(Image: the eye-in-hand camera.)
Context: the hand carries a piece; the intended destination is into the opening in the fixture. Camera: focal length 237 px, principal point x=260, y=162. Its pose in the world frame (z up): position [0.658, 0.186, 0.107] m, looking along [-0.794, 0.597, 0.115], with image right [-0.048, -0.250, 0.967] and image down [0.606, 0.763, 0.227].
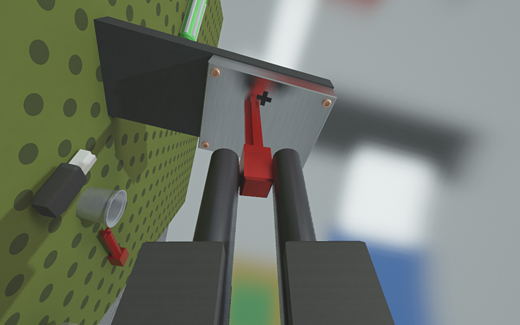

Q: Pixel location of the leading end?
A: x=251, y=102
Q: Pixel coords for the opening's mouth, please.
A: x=264, y=98
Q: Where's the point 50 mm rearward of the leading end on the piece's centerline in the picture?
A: x=254, y=151
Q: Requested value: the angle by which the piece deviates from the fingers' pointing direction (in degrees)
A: 3.6 deg
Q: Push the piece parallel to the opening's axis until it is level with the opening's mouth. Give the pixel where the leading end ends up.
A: x=251, y=101
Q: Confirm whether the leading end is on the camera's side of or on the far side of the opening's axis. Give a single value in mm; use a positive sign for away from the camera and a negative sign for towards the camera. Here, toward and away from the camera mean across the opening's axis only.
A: 4
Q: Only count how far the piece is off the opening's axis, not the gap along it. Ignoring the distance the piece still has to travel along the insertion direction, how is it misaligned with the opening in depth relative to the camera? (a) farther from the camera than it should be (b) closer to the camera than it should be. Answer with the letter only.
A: a
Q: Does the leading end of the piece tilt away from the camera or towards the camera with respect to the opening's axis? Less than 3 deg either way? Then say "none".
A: towards
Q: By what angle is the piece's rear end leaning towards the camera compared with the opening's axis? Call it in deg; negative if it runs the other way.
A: -6.8
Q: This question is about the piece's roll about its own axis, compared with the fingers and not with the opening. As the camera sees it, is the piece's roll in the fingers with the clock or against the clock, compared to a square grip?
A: with the clock
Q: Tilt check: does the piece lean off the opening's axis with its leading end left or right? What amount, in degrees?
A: left, 6.8 deg
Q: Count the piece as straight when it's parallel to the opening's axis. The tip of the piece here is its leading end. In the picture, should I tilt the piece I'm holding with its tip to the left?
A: No
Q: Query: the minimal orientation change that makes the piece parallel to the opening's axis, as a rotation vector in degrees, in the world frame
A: [0, 8, -6]
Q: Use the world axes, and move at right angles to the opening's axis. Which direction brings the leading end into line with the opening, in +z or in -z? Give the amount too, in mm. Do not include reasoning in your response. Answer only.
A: +z, 8 mm
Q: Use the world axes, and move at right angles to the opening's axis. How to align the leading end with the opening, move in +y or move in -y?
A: -y
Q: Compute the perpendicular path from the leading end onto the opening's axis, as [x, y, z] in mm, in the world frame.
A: [0.0, -4.6, 7.6]
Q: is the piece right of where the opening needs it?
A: no
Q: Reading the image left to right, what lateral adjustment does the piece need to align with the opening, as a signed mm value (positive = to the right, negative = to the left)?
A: +8 mm
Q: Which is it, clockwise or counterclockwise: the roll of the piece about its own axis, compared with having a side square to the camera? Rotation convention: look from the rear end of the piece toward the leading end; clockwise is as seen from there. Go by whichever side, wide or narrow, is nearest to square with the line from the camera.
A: clockwise
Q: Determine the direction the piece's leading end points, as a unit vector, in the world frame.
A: [-0.99, -0.10, -0.13]
